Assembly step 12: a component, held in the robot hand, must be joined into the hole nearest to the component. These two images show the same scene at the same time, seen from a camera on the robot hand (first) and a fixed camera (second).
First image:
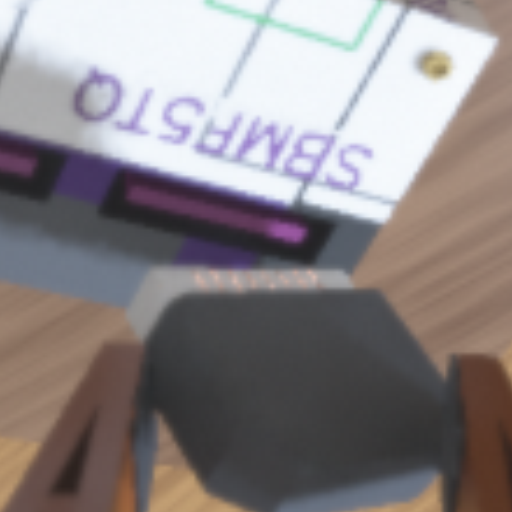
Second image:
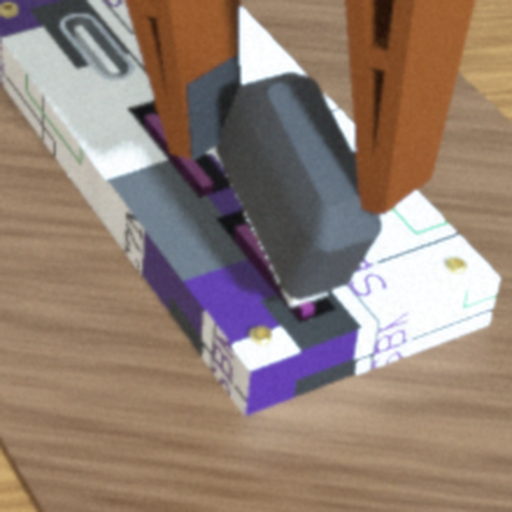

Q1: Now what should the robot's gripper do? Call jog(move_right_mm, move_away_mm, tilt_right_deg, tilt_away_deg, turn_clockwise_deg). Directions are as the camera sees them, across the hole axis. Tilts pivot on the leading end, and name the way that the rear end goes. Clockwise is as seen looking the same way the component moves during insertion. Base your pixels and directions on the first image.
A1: jog(0.0, -2.6, -16, -12, -3)
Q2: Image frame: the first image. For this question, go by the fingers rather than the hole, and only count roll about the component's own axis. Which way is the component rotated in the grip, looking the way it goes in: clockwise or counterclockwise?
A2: clockwise
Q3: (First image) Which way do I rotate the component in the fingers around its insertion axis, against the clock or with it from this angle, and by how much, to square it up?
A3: Against the clock, 31°
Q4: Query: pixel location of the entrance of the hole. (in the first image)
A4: (219, 219)
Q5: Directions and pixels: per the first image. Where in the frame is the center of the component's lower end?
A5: (237, 289)
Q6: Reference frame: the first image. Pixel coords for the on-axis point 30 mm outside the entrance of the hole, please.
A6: (264, 394)
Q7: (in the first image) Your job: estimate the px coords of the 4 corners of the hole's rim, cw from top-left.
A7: (118, 166), (339, 222), (312, 267), (95, 215)
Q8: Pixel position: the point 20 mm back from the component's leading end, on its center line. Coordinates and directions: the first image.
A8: (320, 415)
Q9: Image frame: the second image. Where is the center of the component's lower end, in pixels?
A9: (273, 228)
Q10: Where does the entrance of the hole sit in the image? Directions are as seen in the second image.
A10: (274, 262)
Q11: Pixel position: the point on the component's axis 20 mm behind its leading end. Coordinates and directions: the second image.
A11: (302, 171)
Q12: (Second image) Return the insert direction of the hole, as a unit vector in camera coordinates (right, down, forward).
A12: [-0.02, 0.76, 0.65]
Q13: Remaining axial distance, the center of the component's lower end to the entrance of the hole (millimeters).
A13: 10.3 mm
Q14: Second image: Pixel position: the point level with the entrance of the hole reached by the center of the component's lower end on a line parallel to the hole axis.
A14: (268, 271)
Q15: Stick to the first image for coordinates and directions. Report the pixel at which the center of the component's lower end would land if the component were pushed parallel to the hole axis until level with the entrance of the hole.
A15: (223, 234)
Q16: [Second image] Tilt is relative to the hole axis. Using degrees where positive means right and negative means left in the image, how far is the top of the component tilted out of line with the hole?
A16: 11°
